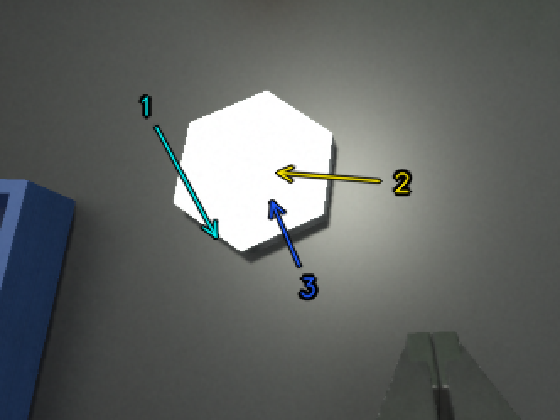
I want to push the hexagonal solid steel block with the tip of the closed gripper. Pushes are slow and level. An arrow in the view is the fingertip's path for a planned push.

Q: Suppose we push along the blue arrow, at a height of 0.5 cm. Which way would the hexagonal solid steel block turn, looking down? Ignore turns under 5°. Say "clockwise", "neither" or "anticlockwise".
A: neither
